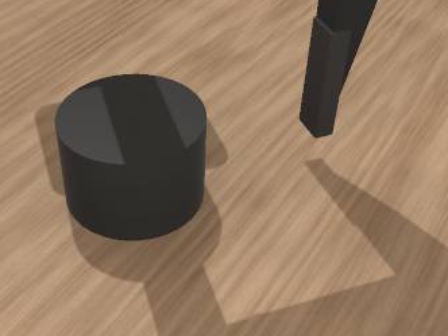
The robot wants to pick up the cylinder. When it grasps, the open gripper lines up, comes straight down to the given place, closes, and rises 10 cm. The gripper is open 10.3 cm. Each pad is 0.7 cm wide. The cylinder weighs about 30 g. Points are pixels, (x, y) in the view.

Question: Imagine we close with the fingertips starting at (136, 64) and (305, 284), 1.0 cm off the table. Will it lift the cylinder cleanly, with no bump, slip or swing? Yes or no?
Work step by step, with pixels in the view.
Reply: Way in: clear.
The fingers overlap it by 1.7 cm from their tips.
They meet a corner or a slope.
That's too steep for friction to hold.
Answer: No
